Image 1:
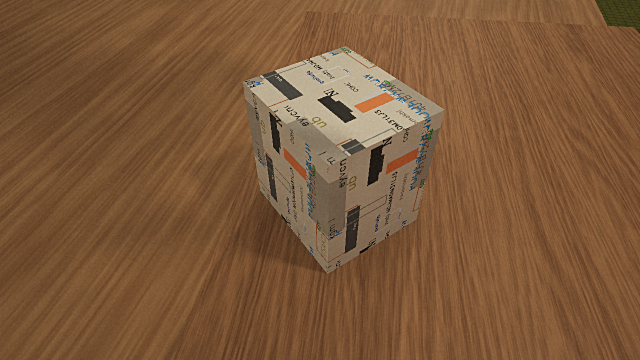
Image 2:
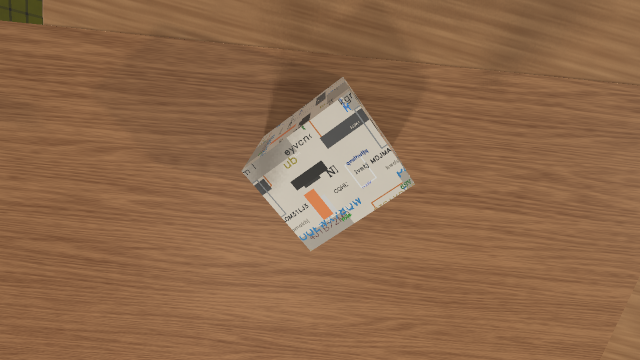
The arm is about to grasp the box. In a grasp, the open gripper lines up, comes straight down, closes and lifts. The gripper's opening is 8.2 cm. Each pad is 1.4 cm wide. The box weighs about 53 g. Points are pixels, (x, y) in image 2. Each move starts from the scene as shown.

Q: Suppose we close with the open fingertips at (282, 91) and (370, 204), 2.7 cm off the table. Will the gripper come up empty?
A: No

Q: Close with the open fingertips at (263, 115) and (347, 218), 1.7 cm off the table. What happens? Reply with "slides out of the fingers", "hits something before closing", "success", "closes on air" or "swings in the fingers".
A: success

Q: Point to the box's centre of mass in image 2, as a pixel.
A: (328, 156)
